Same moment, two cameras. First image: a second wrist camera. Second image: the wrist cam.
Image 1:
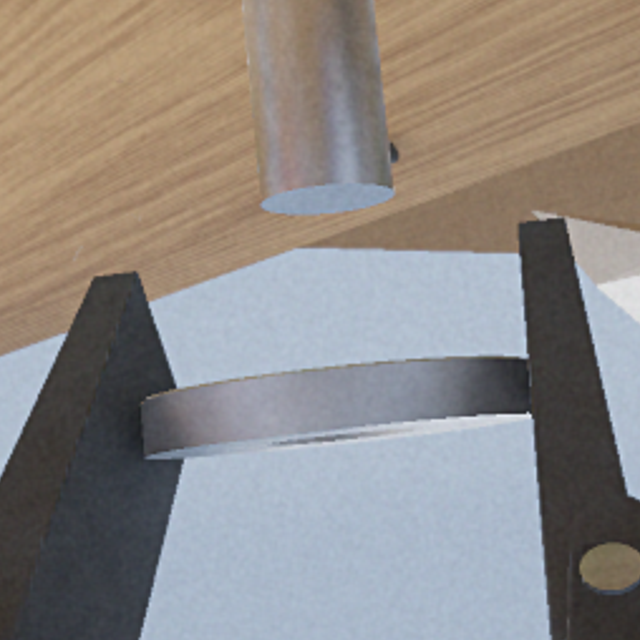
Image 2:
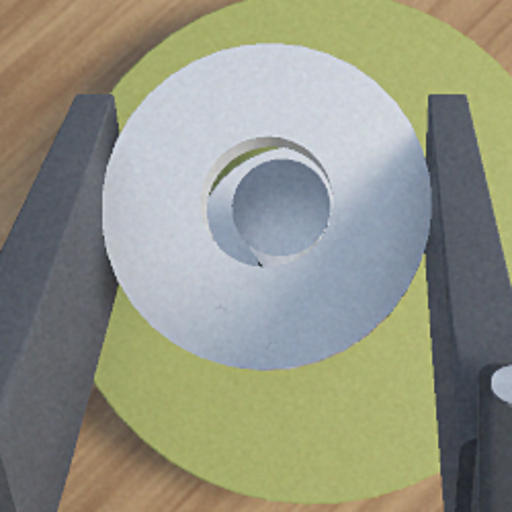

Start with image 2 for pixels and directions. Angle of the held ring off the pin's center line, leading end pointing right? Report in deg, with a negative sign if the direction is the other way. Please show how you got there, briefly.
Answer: Leading end at (270, 208)
10 mm back along its center line: (263, 194)
If it were straight, that would be at (263, 194)
The difference has a component of 0.0 px left
At about 8.3 px/mm, that's 0.0 / 8.3 = 0.0 mm
Its back end leans asin(0.0 / 10) = 0° that way
So: 0

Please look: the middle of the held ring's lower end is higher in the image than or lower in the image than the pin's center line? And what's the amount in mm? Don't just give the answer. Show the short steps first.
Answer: Leading end at (270, 208), pin at (281, 206)
Gap along the axis ≈ 20.5 mm
Pushed straight on, it lands at (281, 232)
Its miss has a component of 25.1 px down in the image
Scale that way ≈ 6.7 px/mm
Offset = 25.1 / 6.7 = 3.7 mm
So: 3.7 mm lower

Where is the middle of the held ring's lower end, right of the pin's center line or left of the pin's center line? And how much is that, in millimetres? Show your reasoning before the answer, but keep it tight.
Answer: Leading end at (270, 208), pin at (281, 206)
Gap along the axis ≈ 20.5 mm
Pushed straight on, it lands at (281, 232)
Its miss has a component of 0.6 px right
Scale that way ≈ 6.77 px/mm
Offset = 0.6 / 6.77 = 0.1 mm
So: 0.1 mm right
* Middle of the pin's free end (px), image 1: (328, 199)
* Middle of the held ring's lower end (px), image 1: (339, 382)
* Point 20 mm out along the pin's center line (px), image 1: (346, 380)
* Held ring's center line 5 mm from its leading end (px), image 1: (344, 430)
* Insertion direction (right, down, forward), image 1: [-0.11, -0.98, 0.13]
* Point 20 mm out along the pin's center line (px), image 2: (270, 180)
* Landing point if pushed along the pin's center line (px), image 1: (320, 193)
